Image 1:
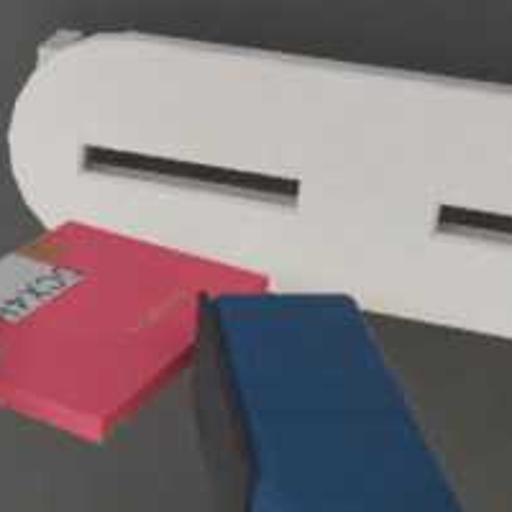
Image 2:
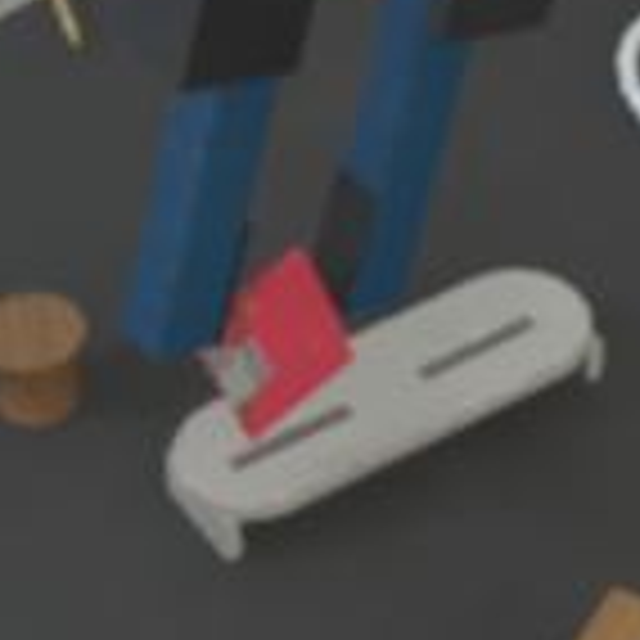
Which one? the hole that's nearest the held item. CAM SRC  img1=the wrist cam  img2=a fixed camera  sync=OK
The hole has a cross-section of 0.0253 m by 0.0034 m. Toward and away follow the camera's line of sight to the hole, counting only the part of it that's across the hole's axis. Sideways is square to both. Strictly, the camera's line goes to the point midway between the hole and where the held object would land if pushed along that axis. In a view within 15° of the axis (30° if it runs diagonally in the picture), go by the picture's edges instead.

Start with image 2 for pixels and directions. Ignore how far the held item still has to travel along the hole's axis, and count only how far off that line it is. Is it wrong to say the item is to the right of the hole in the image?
No

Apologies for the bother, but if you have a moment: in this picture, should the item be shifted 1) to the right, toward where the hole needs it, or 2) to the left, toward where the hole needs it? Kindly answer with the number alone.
2

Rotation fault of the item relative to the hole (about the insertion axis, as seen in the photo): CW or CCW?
CCW

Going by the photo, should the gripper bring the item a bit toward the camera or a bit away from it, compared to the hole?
A bit away from the camera, 3 mm.

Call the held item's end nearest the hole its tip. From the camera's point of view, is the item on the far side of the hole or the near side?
The near side

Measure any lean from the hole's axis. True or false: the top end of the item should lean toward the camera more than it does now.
False

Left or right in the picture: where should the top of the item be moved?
Right
